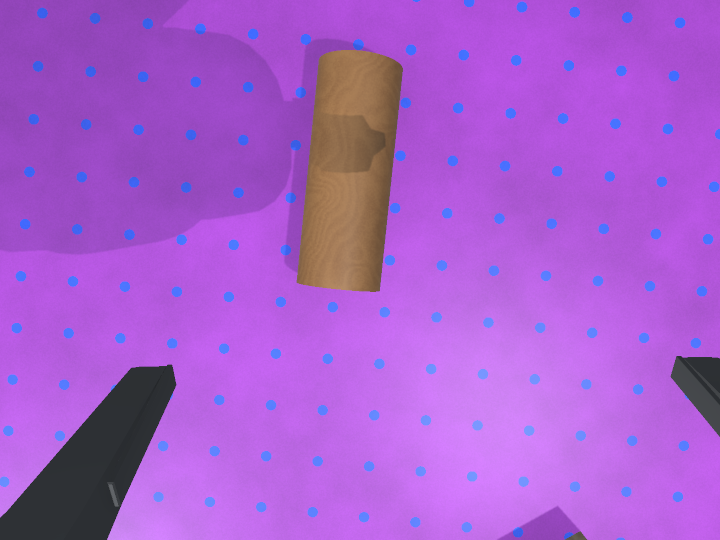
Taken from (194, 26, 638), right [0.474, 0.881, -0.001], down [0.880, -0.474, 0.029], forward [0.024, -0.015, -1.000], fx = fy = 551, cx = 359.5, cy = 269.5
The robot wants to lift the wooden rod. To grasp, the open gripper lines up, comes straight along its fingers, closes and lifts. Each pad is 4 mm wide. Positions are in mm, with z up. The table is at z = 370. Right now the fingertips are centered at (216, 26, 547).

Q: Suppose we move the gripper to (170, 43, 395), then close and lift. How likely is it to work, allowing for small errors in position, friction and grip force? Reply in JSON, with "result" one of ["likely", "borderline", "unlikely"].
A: {"result": "borderline"}
